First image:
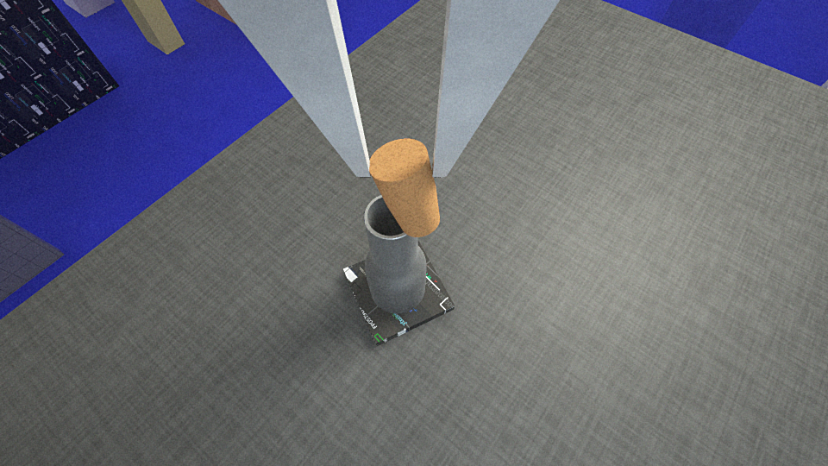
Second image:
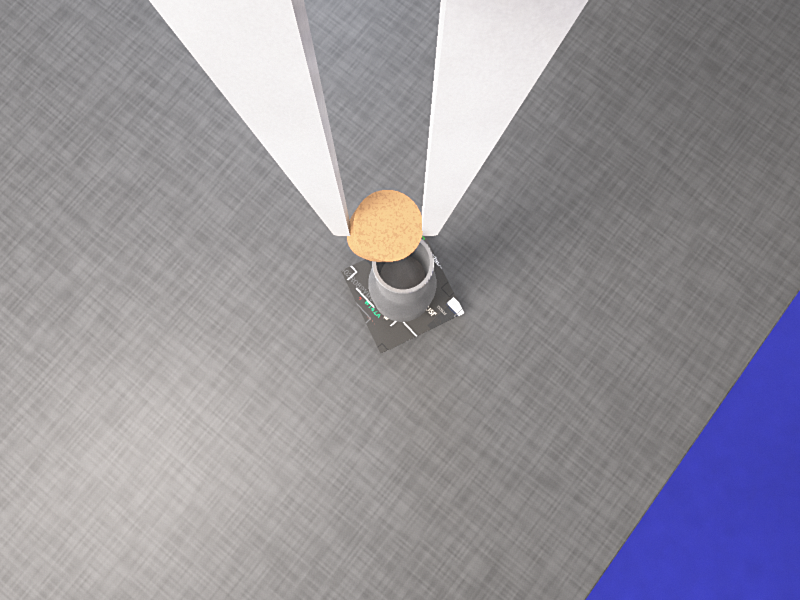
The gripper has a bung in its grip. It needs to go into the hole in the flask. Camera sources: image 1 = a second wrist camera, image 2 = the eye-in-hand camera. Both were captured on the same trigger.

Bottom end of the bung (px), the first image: (420, 221)
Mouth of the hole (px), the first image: (390, 215)
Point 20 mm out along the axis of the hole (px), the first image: (388, 193)
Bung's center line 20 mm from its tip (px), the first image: (410, 193)
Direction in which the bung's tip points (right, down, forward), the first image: [0.24, 0.60, 0.76]
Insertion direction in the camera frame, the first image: [0.00, 0.49, 0.87]
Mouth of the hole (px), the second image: (403, 262)
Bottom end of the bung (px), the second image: (368, 236)
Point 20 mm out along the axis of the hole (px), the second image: (403, 253)
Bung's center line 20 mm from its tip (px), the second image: (377, 231)
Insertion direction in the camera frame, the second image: [0.00, 0.11, 0.99]
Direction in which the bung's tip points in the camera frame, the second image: [-0.24, -0.04, 0.97]
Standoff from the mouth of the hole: 10.1 mm
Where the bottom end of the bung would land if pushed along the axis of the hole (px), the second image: (370, 242)
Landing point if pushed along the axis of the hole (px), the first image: (420, 231)

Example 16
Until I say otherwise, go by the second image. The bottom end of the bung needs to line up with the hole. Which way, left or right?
Right

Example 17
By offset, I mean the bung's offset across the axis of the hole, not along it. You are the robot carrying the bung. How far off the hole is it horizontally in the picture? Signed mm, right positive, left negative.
-15.3 mm

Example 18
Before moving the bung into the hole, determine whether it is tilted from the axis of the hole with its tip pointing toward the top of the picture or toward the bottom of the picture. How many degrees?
Up, 9°

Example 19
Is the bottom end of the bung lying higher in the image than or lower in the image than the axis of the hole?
Higher

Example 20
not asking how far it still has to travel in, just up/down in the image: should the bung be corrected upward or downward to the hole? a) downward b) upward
a

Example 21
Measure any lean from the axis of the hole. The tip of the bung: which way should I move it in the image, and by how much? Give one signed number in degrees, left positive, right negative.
-14°

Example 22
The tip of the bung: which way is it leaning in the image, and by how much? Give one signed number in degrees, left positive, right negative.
14°
